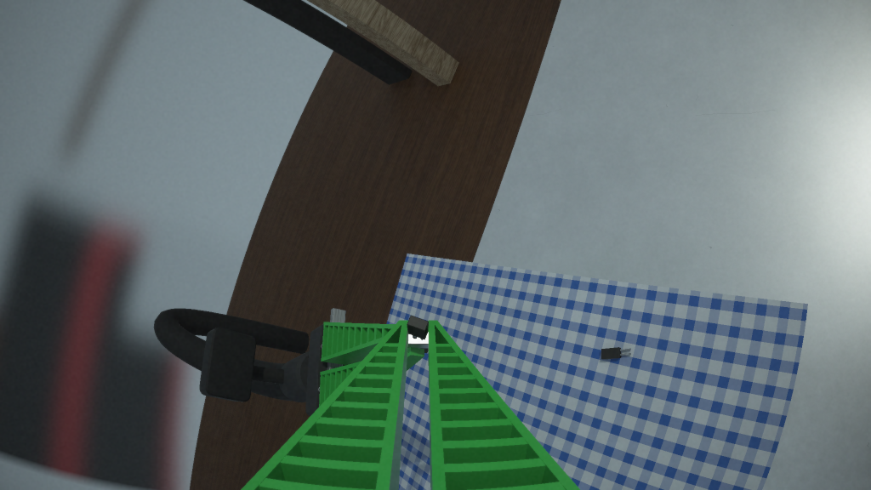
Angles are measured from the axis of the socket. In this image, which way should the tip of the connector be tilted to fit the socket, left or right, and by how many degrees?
Left, 2 degrees

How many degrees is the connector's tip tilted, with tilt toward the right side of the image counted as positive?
2°

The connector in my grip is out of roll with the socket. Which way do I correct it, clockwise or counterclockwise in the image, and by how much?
Counterclockwise, by 20°.

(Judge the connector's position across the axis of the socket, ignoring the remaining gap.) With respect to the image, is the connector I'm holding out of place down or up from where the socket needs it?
down

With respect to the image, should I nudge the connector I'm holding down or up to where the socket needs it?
up

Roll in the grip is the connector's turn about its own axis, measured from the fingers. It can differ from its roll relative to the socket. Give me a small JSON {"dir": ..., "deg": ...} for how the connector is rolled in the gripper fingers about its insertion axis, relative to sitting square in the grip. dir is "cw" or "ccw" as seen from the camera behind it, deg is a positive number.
{"dir": "cw", "deg": 20}
